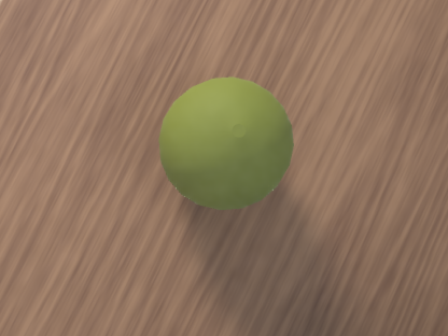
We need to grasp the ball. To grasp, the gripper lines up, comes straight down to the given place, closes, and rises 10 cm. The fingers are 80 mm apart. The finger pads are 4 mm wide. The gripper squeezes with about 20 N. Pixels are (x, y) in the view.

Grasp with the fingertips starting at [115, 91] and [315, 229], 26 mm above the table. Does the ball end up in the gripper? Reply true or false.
true
